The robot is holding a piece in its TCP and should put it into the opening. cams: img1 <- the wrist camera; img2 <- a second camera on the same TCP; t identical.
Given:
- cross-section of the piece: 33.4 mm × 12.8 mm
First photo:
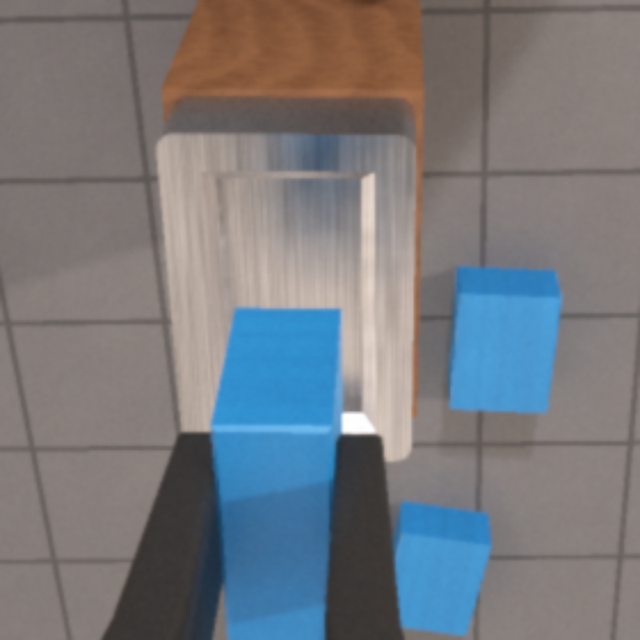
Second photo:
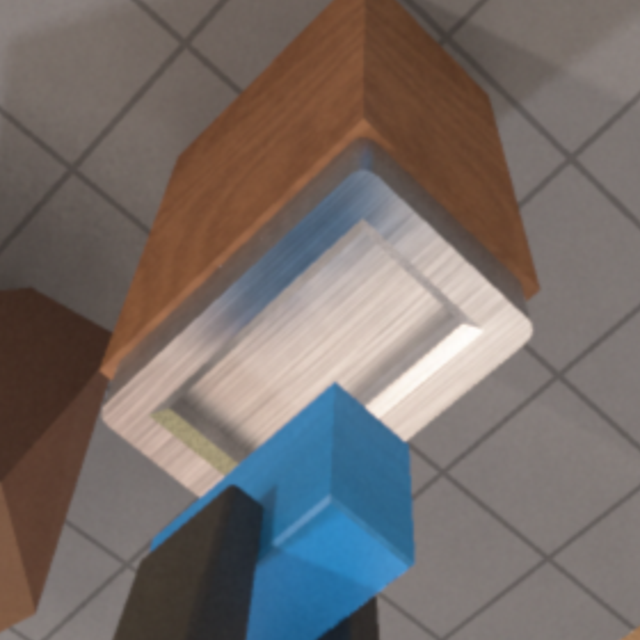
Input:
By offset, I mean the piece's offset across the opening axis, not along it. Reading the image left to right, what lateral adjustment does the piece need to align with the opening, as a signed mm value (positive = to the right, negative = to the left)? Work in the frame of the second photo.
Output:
+3 mm

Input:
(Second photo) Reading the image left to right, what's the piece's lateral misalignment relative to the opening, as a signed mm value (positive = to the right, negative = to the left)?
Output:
-3 mm

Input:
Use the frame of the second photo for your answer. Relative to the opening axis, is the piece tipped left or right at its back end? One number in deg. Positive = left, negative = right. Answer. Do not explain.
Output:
0

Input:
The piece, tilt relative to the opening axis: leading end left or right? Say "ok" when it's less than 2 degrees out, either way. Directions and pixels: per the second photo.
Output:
ok
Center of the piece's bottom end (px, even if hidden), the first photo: (292, 417)
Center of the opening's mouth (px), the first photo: (292, 309)
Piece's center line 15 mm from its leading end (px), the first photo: (283, 494)
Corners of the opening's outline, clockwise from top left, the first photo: (214, 183), (360, 185), (362, 421), (230, 420)
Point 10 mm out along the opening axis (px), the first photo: (286, 346)
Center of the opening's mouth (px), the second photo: (312, 373)
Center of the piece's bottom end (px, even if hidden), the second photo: (278, 490)
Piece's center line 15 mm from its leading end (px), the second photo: (270, 565)
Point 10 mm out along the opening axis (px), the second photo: (309, 409)
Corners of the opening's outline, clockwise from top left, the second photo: (167, 415), (362, 237), (463, 330), (267, 495)
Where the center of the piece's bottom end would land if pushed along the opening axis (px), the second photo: (290, 373)
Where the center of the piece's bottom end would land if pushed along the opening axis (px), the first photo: (307, 296)
